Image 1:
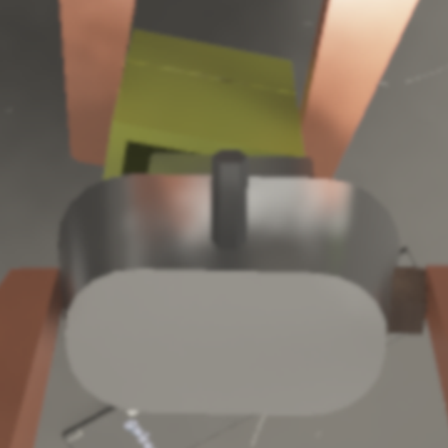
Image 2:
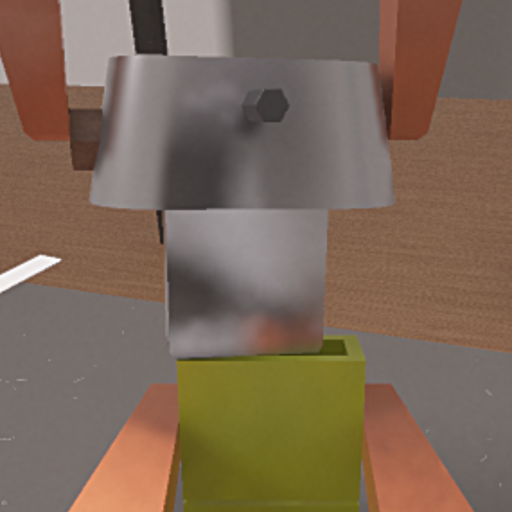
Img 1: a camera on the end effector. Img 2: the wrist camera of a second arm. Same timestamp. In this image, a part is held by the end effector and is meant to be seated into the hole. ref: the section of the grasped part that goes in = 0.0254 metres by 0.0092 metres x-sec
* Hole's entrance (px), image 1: [201, 180]
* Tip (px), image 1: [231, 179]
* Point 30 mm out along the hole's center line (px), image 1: [196, 281]
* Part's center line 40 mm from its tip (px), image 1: [226, 323]
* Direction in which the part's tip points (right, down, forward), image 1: [-0.01, -0.54, 0.84]
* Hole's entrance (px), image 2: [271, 347]
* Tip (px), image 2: [243, 347]
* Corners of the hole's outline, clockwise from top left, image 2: [199, 339], [343, 339], [348, 356], [193, 356]
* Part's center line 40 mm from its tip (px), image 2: [244, 97]
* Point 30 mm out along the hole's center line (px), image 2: [271, 167]
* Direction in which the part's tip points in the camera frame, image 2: [-0.02, 0.94, 0.34]
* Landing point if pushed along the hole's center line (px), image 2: [243, 350]
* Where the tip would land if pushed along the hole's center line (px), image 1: [231, 177]

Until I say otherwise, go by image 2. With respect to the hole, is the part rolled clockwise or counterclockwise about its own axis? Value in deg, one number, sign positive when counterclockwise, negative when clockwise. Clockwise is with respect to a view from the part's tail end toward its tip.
11

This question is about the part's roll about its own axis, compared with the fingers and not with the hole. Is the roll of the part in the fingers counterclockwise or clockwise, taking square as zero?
Clockwise

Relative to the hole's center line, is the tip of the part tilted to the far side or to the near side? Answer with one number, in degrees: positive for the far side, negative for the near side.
-1

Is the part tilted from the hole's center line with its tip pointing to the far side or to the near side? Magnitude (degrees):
Near side, 1 deg

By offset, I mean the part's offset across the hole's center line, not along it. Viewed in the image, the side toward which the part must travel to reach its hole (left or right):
Right

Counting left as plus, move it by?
-5 mm

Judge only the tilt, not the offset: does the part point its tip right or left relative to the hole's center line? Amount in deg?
Left, 1 deg

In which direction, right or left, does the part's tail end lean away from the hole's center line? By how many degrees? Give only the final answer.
Right, 1 deg
